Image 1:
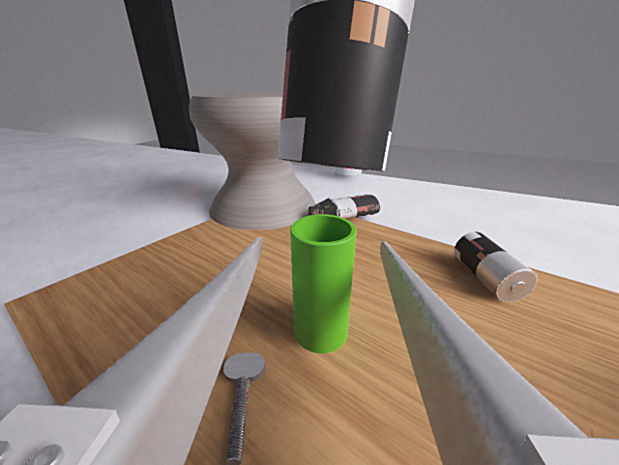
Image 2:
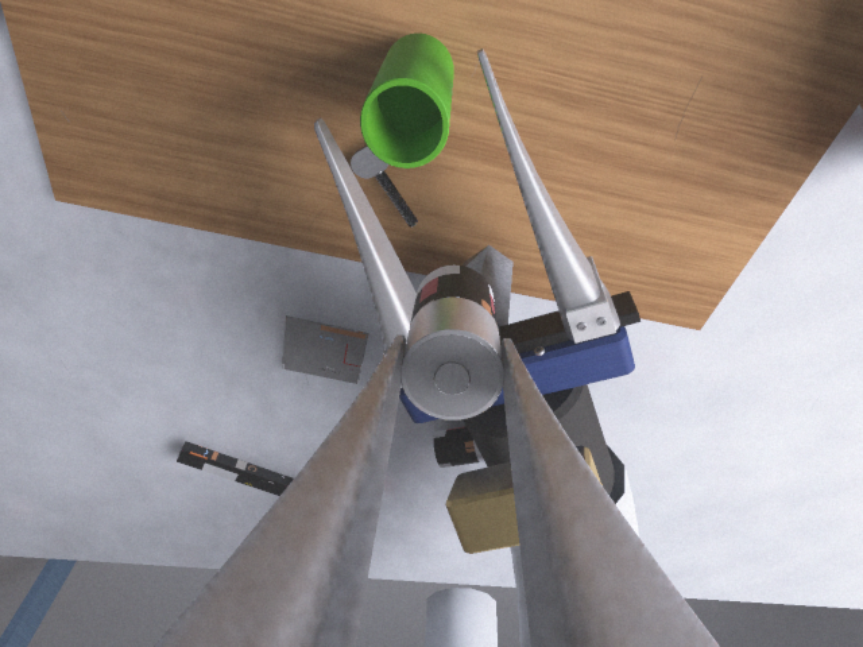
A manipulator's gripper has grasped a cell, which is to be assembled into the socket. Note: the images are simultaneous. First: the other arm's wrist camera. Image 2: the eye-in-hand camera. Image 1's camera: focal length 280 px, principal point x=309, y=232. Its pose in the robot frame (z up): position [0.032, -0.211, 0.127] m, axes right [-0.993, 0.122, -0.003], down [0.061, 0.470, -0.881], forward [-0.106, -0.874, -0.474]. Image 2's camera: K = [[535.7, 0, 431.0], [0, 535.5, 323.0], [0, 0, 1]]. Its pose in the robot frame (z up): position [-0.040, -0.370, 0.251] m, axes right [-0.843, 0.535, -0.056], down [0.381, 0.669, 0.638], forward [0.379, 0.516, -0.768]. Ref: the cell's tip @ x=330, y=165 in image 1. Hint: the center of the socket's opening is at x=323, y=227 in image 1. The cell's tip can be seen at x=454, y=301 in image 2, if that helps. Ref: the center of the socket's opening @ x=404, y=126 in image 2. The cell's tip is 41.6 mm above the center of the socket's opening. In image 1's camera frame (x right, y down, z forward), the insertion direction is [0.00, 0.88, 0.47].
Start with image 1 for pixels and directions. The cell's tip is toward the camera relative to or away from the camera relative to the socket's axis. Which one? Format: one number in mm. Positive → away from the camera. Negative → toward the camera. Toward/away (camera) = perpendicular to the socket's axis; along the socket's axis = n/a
-47.4
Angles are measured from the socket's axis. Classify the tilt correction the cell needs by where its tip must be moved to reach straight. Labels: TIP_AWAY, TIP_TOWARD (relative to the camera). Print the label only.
TIP_AWAY
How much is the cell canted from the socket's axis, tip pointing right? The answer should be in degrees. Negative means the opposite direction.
-6
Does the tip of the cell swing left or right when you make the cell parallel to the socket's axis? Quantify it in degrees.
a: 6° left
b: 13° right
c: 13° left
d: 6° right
d
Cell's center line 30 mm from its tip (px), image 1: x=348, y=25
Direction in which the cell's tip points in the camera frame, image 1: [-0.11, 0.96, 0.25]
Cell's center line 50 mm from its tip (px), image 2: x=452, y=377
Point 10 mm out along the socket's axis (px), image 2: x=401, y=136
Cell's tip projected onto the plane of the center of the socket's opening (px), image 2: x=457, y=237
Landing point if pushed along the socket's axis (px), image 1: x=326, y=297
